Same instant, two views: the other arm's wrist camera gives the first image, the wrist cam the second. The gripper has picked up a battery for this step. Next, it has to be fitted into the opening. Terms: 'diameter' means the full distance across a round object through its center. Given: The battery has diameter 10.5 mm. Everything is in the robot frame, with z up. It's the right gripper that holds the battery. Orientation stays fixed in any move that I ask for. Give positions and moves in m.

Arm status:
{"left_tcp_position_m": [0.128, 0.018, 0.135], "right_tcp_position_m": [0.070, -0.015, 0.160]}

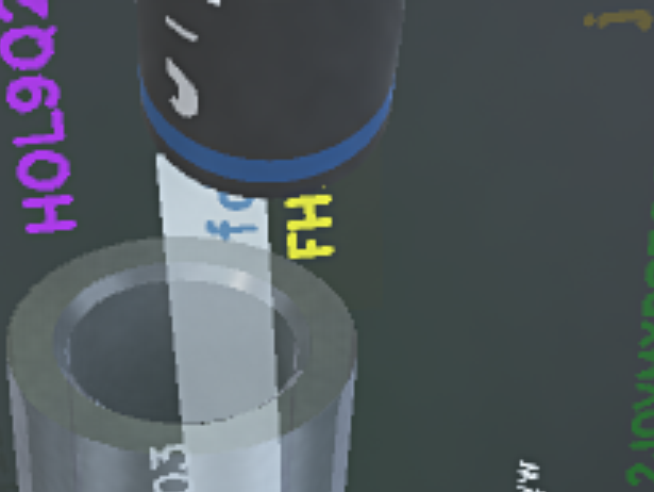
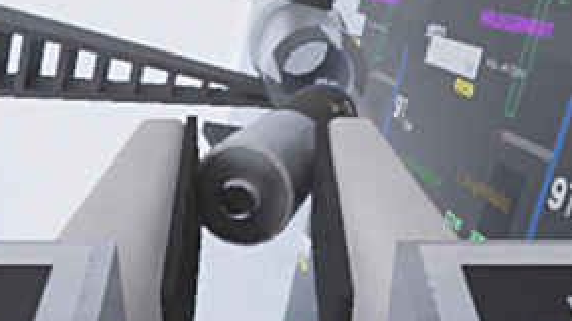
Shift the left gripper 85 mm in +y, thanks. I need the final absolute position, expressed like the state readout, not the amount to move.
[0.128, 0.103, 0.135]
